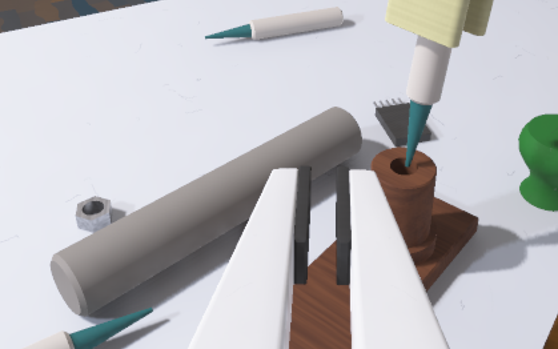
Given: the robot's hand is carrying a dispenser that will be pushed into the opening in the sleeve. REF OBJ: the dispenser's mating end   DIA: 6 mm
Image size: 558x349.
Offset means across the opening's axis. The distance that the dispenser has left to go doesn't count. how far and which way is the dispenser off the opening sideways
1 mm right

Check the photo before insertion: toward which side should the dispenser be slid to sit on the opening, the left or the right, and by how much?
The left, 1 mm

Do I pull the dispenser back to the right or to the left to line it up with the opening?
left

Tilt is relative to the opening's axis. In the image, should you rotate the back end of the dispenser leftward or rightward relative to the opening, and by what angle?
Leftward, 6°

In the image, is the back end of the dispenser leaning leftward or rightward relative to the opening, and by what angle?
Rightward, 6°

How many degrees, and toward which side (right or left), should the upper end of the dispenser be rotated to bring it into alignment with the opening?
6° to the left

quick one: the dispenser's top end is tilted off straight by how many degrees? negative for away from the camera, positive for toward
-7°

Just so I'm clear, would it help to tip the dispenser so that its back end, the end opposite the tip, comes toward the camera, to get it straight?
Yes
